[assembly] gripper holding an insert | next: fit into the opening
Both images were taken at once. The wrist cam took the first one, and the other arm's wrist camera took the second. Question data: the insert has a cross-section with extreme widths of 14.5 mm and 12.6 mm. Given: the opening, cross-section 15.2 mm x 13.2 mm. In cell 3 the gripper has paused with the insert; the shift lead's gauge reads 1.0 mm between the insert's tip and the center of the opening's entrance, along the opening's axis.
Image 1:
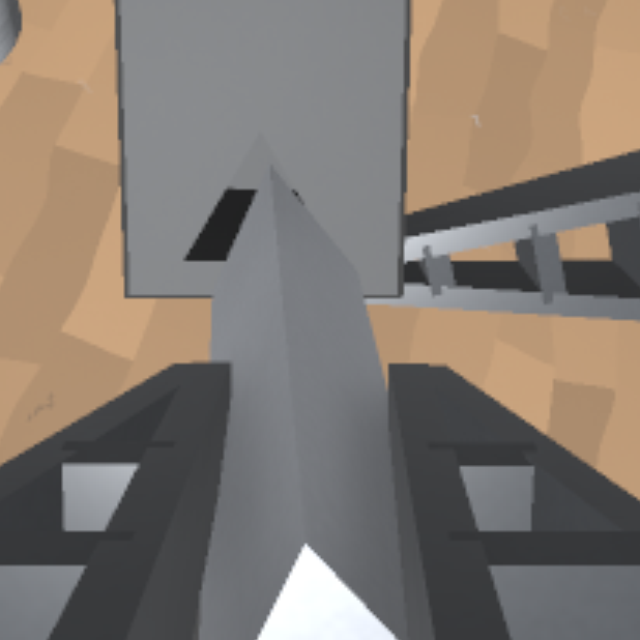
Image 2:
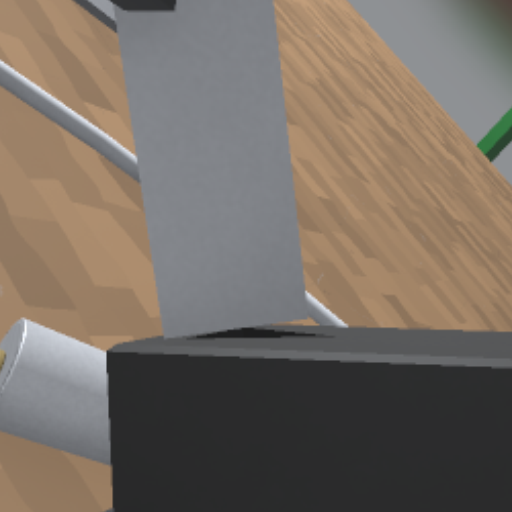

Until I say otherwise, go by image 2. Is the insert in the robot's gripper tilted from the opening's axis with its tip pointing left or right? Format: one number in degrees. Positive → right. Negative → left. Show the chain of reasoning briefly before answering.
Tip at x=228, y=325
30 mm back along its center line: x=186, y=11
If it were straight, that would be at x=222, y=14
The difference has a component of 35.9 px left
At about 10.79 px/mm, that's 35.9 / 10.79 = 3.3 mm
Its tail end leans asin(3.3 / 30) = 6° that way, so its tip points right
Answer: 6
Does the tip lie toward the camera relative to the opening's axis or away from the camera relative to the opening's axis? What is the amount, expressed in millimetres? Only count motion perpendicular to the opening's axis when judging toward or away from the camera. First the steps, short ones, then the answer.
Image 2: tip at x=228, y=325, opening at x=255, y=333
Image 1: tip at x=280, y=242, opening at x=260, y=218
Let g be the gap along the axis, d the offset away from image 2's camera, and s the offset to the right in image 2
s ≈ -2.8 mm
In image 2 it looks 0.9 mm out along the axis: 1.0 g + 0.09 d = 0.9
In image 1 it looks 2.2 mm across the axis (right is positive): -0.87 d - 0.5 s = 2.2
Solving: g = 1.0 mm, d = -0.9 mm
Answer: Toward, 0.9 mm
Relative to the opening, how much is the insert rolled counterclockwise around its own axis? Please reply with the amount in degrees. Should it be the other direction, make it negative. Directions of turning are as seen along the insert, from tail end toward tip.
7
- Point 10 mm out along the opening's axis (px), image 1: x=256, y=249
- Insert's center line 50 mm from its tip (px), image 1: x=315, y=590
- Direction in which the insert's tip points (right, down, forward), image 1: [-0.13, -0.33, 0.93]
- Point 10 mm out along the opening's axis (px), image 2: x=254, y=237
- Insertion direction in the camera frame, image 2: [-0.02, 0.99, 0.16]
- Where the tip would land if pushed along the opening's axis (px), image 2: x=228, y=334
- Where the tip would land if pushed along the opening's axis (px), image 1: x=280, y=239
